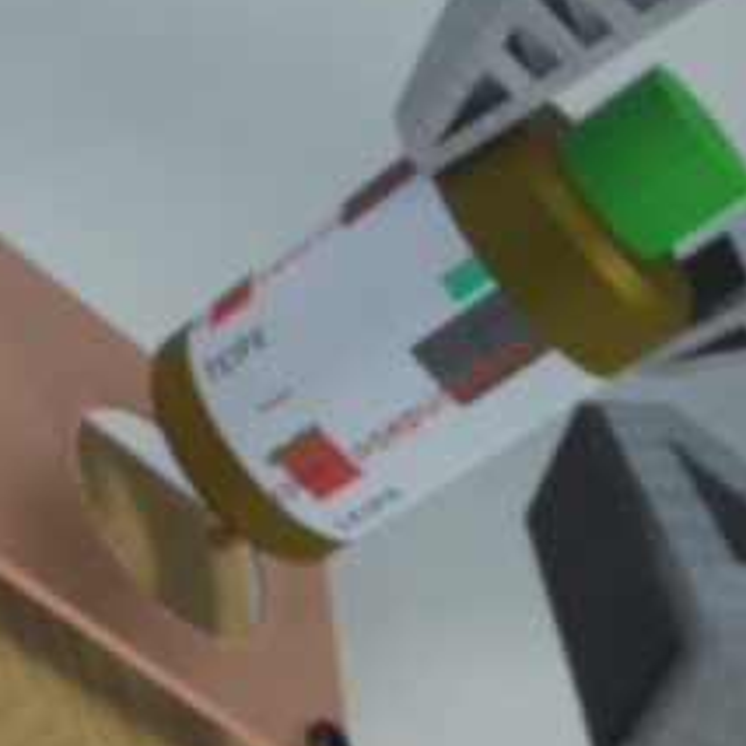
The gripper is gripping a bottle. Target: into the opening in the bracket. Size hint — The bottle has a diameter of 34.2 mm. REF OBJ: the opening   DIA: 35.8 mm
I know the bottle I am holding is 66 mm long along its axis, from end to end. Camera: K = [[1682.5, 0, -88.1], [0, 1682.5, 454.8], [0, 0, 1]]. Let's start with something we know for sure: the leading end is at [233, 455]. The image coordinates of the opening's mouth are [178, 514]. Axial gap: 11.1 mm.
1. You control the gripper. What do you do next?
Move the bottle 2.2 mm toward the bottom of the picture. Then push it straight in.

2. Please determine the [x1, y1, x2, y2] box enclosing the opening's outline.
[81, 400, 271, 635]

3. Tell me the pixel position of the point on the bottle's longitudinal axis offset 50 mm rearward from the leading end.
[572, 219]

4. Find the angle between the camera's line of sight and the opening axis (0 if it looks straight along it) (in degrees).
63°

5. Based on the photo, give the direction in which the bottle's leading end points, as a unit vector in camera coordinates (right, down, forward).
[-0.65, 0.53, 0.55]

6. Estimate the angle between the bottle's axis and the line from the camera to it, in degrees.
65°

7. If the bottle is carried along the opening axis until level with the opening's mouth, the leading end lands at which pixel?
[170, 500]
